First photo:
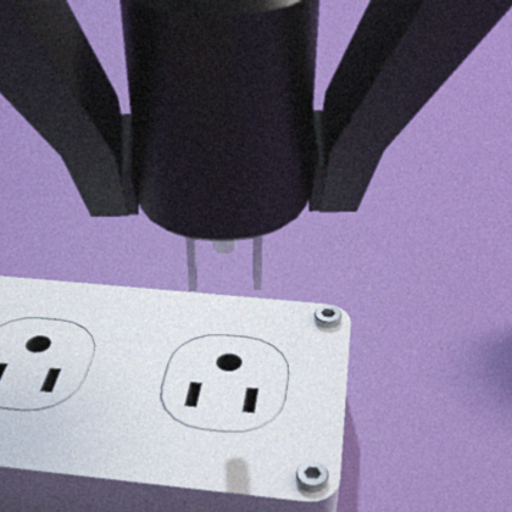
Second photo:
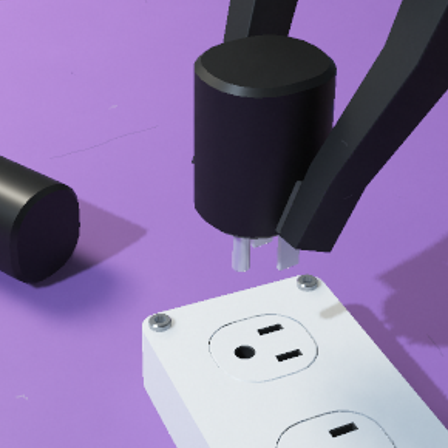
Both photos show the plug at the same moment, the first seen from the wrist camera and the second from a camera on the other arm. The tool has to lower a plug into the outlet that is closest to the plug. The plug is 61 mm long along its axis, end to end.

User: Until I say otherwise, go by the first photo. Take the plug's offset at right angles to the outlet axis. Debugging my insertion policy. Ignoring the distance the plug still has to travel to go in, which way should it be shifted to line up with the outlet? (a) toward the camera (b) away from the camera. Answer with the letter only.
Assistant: a
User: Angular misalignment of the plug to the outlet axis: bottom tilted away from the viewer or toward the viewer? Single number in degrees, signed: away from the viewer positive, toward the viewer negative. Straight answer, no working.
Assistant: 0
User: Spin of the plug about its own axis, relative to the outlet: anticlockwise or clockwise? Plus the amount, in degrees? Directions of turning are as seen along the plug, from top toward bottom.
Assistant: anticlockwise, 9 degrees
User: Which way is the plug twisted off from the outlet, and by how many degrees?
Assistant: Counterclockwise, 9°
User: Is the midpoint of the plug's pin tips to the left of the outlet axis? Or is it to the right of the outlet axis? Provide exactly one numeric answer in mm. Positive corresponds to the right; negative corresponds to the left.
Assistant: +0.4
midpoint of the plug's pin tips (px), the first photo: (224, 266)
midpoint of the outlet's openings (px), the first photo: (225, 380)
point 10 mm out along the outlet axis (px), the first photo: (224, 348)
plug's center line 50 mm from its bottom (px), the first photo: (220, 26)
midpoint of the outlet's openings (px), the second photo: (263, 346)
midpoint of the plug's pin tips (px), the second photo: (259, 261)
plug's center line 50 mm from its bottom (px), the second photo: (264, 99)
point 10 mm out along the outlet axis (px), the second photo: (264, 319)
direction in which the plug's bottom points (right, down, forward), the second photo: [-0.06, 0.88, 0.48]
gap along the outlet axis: 30.8 mm
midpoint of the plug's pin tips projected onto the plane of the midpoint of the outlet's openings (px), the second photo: (256, 348)
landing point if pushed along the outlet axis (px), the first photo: (226, 373)
